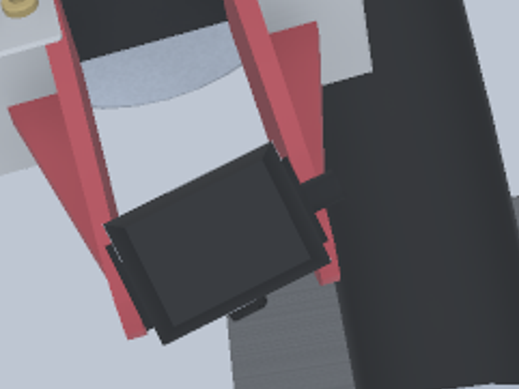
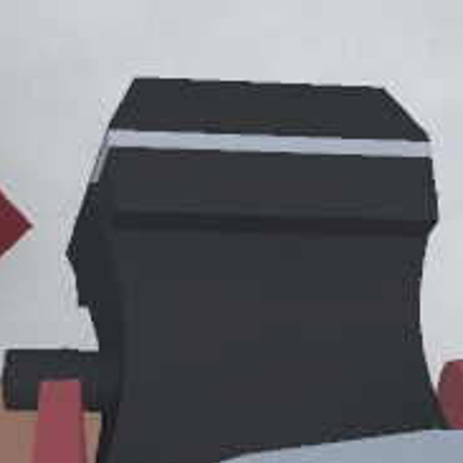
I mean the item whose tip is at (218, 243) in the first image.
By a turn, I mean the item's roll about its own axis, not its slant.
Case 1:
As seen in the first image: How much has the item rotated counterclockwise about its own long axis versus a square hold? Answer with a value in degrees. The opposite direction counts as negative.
10.6
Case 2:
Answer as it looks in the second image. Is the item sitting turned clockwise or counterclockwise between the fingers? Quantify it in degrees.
10.6° clockwise
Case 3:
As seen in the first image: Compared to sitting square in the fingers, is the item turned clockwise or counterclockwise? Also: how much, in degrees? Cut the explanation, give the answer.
10.6° counterclockwise
